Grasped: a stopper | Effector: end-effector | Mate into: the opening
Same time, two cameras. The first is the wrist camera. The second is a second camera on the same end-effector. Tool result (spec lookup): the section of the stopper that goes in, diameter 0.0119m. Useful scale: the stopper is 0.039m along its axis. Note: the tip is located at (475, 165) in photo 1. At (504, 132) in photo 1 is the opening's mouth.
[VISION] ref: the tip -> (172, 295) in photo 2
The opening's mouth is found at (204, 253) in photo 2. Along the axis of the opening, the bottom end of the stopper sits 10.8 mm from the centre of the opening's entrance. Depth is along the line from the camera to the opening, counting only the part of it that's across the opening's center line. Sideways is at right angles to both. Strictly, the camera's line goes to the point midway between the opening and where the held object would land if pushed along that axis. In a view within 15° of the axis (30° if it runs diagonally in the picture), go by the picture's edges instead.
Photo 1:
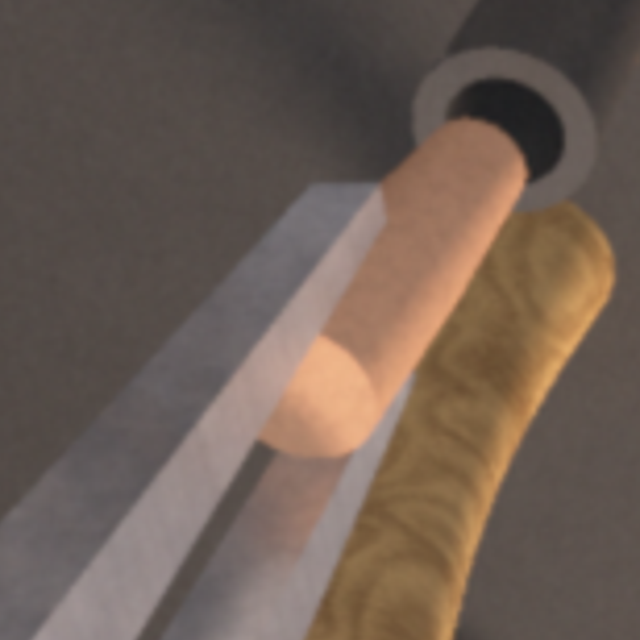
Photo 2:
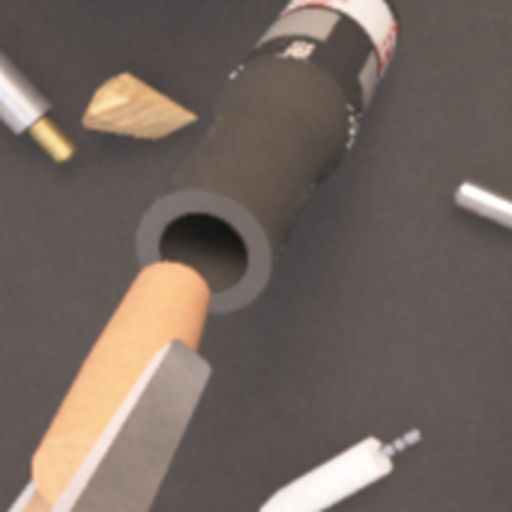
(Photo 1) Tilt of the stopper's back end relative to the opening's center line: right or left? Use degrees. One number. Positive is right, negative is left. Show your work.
Tip at (475, 165)
30 mm back along its center line: (345, 331)
If it were straight, that would be at (378, 338)
The difference has a component of 32.2 px left
At about 12.66 px/mm, that's 32.2 / 12.66 = 2.5 mm
Its back end leans asin(2.5 / 30) = 5° that way, so its tip points right
Answer: -5

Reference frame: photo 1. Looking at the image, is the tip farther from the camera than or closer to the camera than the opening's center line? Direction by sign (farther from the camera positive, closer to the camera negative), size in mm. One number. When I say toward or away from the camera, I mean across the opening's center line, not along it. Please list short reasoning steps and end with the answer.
Photo 1: tip at (475, 165), opening at (504, 132)
Photo 2: tip at (172, 295), opening at (204, 253)
Let g be the gap along the axis, d the offset away from photo 1's camera, and s the offset to the right in photo 1
s ≈ -1.0 mm
In photo 1 it looks 4.1 mm out along the axis: 0.52 g + 0.85 d = 4.1
In photo 2 it looks 6.9 mm out along the axis: 0.48 g - 0.61 d - 0.63 s = 6.9
Solving: g = 10.8 mm, d = -1.8 mm
Answer: -1.8

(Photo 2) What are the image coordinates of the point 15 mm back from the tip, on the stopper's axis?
(145, 356)

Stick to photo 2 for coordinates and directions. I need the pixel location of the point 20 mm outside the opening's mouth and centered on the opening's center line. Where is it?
(163, 318)

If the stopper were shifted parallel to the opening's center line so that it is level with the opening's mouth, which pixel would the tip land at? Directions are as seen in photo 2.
(193, 261)

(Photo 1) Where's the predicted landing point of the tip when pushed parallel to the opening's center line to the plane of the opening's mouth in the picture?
(503, 114)
